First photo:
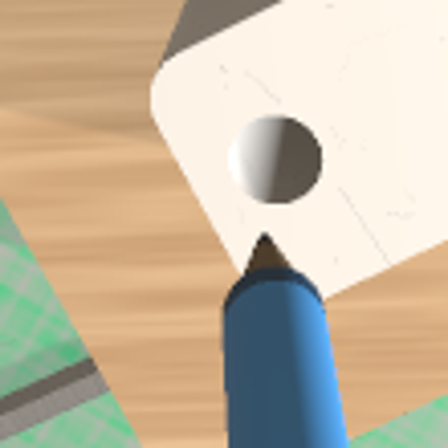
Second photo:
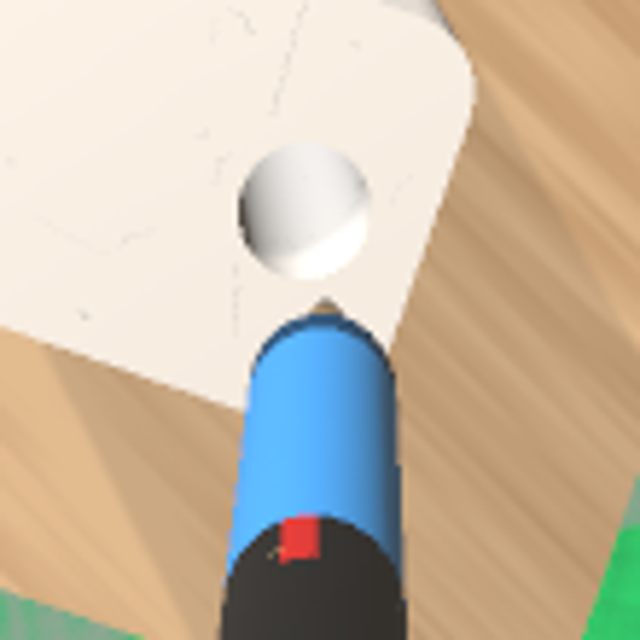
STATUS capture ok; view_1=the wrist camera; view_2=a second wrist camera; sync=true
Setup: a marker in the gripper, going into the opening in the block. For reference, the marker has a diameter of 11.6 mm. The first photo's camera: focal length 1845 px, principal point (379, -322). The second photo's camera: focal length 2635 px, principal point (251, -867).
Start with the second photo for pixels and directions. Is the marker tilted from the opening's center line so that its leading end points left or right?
right
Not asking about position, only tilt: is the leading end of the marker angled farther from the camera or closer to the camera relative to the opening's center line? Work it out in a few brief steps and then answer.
If it were straight, the marker would be seen about 21° from end-on
It's seen about 16° from end-on
Its back end leans 21 - 16 = 5° closer to the camera, so its leading end points farther from the camera
So: farther
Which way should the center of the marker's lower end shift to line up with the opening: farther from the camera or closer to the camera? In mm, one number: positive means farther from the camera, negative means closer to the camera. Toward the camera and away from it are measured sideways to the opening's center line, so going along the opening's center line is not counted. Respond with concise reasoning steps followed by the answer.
The second photo: leading end at (326, 305), opening at (304, 210)
The first photo: leading end at (264, 237), opening at (276, 160)
Let g be the gap along the axis, d the offset away from the second photo's camera, and s the offset to the right in the second photo
s ≈ -0.3 mm
In the second photo it looks 7.9 mm out along the axis: 0.33 g + 0.94 d = 7.9
In the first photo it looks 9.3 mm out along the axis: 0.39 g - 0.26 d + 0.88 s = 9.3
Solving: g = 24.4 mm, d = -0.2 mm
So: 0.2
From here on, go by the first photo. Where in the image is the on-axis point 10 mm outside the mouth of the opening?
(270, 189)
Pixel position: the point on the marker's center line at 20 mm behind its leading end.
(272, 307)
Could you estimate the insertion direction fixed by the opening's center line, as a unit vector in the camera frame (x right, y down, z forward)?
[0.02, -0.14, 0.99]
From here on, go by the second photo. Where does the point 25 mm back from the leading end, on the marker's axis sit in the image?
(322, 403)
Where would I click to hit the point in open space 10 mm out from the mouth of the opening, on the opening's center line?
(314, 247)
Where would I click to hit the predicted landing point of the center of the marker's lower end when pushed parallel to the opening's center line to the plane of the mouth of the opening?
(300, 208)
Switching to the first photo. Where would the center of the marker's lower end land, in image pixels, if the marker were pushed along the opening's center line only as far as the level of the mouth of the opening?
(278, 159)
